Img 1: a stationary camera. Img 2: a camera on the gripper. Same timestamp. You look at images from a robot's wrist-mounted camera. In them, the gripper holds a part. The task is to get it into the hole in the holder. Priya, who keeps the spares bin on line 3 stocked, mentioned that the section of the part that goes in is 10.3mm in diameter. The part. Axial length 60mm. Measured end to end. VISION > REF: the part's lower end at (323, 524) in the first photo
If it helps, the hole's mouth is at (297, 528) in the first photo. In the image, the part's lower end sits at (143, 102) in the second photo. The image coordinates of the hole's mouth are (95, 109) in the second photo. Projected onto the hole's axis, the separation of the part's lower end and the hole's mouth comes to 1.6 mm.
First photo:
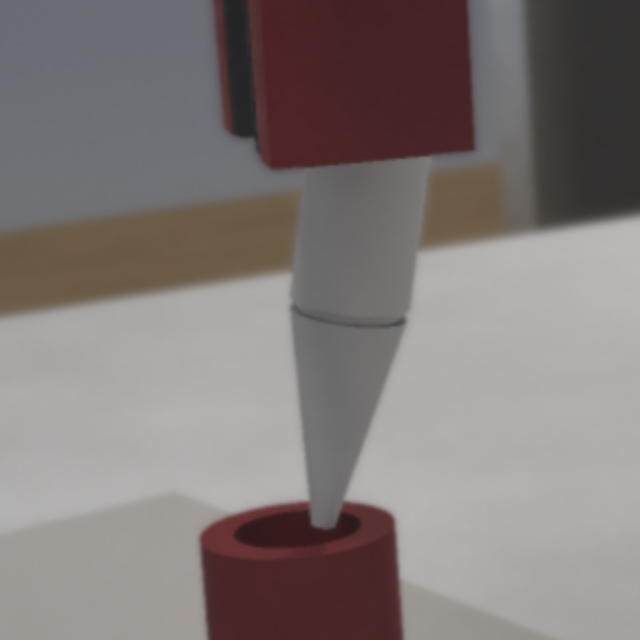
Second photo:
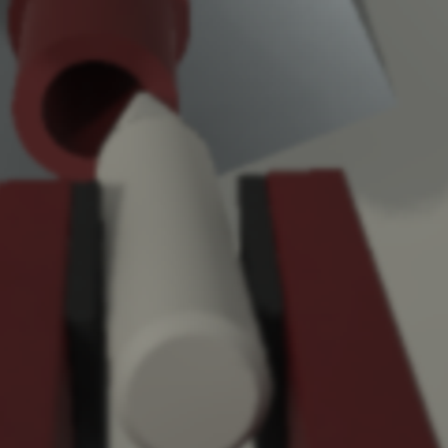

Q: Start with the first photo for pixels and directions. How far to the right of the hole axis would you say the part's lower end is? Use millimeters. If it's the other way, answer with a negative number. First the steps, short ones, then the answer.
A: Tip at (323, 524), hole at (297, 528)
Gap along the axis ≈ 1.6 mm
Pushed straight in, it lands at (324, 542)
Its miss has a component of 25.5 px right
Scale that way ≈ 11.4 px/mm
Offset = 25.5 / 11.4 = 2.2 mm
Answer: 2.2
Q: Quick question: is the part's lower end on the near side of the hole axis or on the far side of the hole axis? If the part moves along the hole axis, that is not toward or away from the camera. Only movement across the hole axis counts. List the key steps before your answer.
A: The first photo: tip at (323, 524), hole at (297, 528)
The second photo: tip at (143, 102), hole at (95, 109)
Let g be the gap along the axis, d the offset away from the first photo's camera, and s the offset to the right in the first photo
s ≈ 2.2 mm
In the first photo it looks 0.2 mm out along the axis: 0.96 g + 0.29 d = 0.2
In the second photo it looks 4.9 mm across the axis (right is positive): -1.0 d + 0.06 s = 4.9
Solving: g = 1.6 mm, d = -4.8 mm
Answer: near side
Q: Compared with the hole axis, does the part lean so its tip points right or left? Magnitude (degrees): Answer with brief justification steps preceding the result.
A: Tip at (323, 524)
30 mm back along its center line: (364, 189)
If it were straight, that would be at (298, 186)
The difference has a component of 65.3 px right
At about 11.73 px/mm, that's 65.3 / 11.73 = 5.6 mm
Its rear end leans asin(5.6 / 30) = 11° that way, so its tip points left
Answer: 11° left
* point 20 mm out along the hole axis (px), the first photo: (281, 310)
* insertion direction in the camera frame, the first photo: [0.05, 0.99, 0.15]
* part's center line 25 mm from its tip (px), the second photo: (158, 194)
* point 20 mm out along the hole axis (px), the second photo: (90, 218)
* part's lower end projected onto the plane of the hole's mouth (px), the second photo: (143, 94)
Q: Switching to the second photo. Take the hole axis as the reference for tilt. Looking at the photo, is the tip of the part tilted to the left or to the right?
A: To the left.
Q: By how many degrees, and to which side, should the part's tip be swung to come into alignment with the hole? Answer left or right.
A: 2 degrees, right
